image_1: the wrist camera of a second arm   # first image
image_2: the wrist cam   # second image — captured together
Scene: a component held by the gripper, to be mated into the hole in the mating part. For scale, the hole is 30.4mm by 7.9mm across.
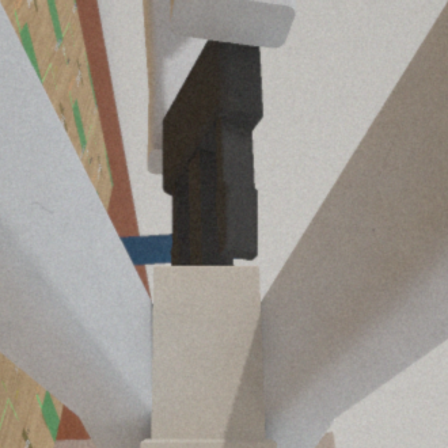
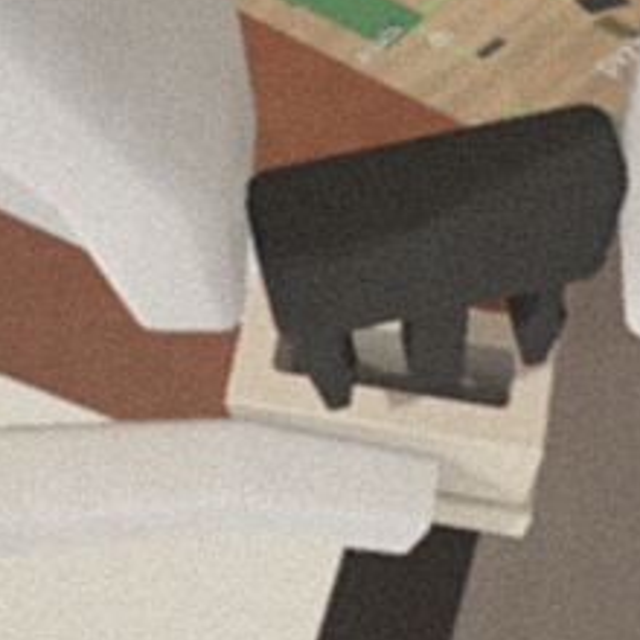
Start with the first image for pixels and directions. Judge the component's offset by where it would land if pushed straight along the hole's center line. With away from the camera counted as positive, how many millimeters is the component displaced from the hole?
4.8 mm

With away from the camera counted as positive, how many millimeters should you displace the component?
-4.8 mm

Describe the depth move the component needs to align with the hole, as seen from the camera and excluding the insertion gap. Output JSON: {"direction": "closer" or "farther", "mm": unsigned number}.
{"direction": "closer", "mm": 4.8}

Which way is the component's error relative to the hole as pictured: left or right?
Right
